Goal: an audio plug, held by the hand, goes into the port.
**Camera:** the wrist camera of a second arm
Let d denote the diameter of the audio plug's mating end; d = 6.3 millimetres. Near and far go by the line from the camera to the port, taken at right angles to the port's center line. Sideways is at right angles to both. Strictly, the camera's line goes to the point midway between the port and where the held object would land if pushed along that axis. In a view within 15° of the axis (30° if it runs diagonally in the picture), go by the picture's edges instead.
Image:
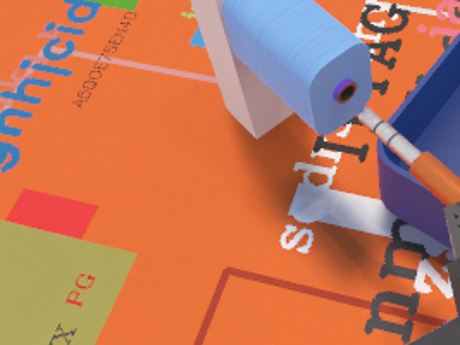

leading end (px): (362, 113)
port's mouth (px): (347, 93)
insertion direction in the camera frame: [-0.65, -0.58, 0.49]
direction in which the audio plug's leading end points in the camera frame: [-0.65, -0.56, 0.51]
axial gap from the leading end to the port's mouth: 0.0081 m
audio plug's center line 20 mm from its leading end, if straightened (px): (400, 146)
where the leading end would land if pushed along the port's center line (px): (348, 100)

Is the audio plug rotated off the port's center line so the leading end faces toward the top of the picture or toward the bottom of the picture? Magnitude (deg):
down, 0.7°

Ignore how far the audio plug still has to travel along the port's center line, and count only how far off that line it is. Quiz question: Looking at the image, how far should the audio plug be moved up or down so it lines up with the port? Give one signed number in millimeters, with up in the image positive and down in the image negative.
+1.7 mm

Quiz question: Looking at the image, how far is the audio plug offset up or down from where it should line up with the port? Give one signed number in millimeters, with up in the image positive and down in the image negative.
-1.7 mm

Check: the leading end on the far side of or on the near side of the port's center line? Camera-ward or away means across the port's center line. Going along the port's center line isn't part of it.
far side
